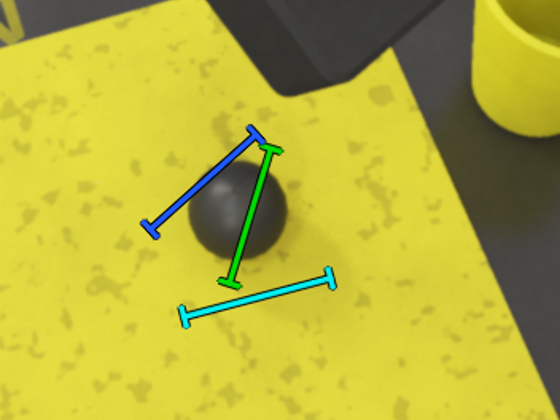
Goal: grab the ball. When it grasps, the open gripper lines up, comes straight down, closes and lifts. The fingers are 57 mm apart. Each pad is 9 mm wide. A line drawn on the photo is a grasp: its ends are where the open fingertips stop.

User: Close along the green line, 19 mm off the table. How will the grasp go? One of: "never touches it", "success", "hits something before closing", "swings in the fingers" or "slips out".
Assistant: success
